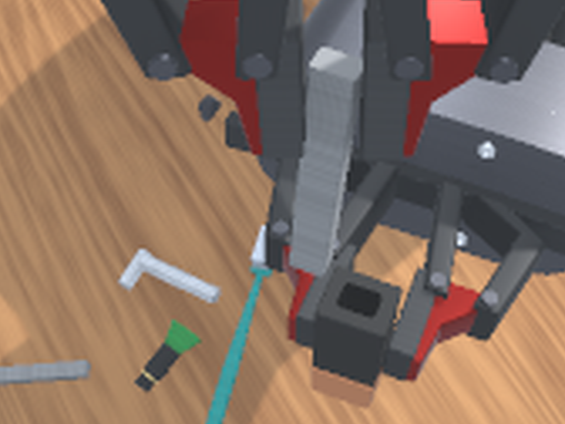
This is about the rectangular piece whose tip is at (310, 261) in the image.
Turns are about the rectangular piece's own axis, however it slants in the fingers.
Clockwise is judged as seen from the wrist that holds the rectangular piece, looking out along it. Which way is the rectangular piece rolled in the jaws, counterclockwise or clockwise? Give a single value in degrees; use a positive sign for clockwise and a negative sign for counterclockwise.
21
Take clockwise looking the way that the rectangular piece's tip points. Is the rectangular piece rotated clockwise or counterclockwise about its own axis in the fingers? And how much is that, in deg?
Clockwise, 21 degrees
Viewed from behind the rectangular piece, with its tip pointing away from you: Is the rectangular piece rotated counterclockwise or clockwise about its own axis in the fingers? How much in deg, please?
Clockwise, 21 degrees
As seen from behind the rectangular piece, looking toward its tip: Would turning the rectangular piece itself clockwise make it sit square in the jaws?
No
